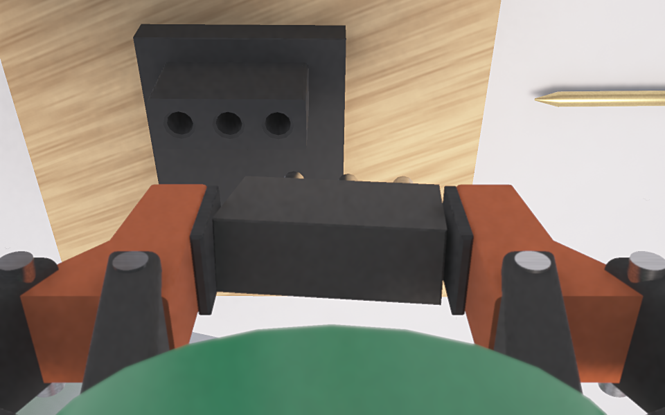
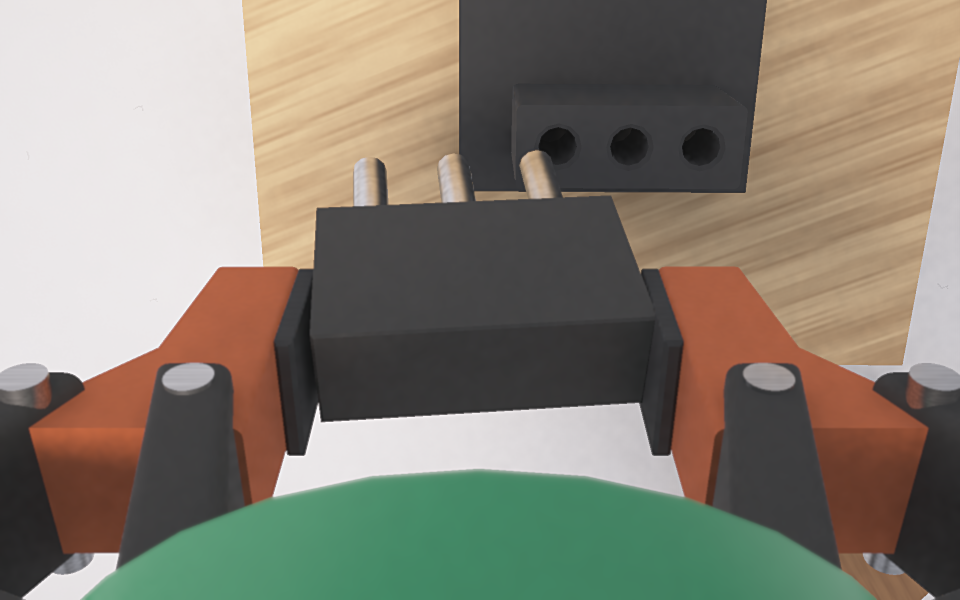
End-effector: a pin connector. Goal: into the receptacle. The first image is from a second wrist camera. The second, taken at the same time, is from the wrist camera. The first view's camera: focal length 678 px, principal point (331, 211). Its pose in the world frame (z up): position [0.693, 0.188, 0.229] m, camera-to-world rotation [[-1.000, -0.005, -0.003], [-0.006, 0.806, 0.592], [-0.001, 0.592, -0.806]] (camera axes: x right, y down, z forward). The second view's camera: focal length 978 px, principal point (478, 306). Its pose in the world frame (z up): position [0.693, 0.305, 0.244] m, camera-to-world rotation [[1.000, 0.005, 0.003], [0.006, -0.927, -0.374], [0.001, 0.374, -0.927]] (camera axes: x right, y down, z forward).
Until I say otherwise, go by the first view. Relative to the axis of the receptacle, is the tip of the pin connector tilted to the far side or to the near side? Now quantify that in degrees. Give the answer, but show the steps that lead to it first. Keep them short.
Tip at (348, 183)
30 mm back along its center line: (335, 232)
If it were straight, that would be at (351, 275)
The difference has a component of 35.5 px to the near side
At about 4.27 px/mm, that's 35.5 / 4.27 = 8.3 mm
Its back end leans asin(8.3 / 30) = 16° that way, so its tip points to the far side
=> far side, 16°

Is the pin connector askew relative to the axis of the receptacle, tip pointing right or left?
right

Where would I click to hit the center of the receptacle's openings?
(228, 124)

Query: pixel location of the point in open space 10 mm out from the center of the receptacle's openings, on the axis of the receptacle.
(223, 145)

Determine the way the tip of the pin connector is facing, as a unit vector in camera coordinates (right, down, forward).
[0.10, -0.33, 0.94]

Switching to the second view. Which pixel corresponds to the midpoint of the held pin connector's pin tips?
(453, 167)

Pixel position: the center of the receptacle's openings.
(629, 147)

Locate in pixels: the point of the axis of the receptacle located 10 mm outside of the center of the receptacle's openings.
(639, 161)

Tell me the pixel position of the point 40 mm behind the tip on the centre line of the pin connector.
(482, 351)

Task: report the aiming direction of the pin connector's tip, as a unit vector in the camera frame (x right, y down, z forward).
[-0.10, -0.63, 0.77]

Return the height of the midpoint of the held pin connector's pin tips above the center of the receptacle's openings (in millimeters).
22.6 mm

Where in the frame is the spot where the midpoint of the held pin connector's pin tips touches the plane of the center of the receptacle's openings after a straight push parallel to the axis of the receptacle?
(456, 134)

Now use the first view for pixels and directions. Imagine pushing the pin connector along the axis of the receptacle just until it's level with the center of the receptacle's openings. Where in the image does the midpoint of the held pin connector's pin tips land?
(346, 132)

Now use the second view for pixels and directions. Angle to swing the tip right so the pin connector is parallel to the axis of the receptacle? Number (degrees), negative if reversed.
6
